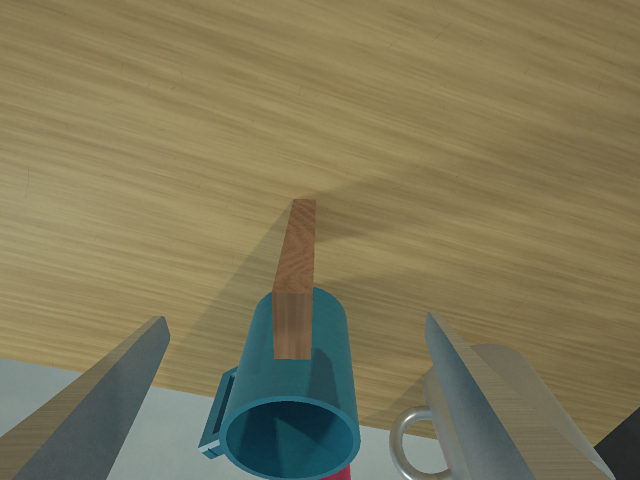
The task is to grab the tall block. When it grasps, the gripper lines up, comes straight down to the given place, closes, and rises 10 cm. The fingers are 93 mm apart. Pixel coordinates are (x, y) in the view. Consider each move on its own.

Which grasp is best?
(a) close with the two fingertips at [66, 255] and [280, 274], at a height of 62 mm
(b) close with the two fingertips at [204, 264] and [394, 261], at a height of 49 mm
(b)

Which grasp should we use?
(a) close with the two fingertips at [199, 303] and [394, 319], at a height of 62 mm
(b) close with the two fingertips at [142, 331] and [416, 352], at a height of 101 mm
(a)

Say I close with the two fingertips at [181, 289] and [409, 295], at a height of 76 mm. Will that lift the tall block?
Yes

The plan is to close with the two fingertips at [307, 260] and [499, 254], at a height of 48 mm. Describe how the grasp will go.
A finger hits the tall block on the way in.

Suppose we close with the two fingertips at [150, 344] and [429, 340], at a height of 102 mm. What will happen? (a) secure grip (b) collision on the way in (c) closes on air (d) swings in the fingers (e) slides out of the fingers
c

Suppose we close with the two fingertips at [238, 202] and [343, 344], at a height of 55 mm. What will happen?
A finger hits the mug on the way in.

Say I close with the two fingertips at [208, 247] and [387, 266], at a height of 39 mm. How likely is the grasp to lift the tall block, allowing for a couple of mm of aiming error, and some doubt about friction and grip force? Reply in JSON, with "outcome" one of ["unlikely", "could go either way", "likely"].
{"outcome": "likely"}

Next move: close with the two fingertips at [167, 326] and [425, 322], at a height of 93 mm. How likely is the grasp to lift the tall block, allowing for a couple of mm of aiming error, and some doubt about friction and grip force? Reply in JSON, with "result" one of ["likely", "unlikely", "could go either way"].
{"result": "could go either way"}
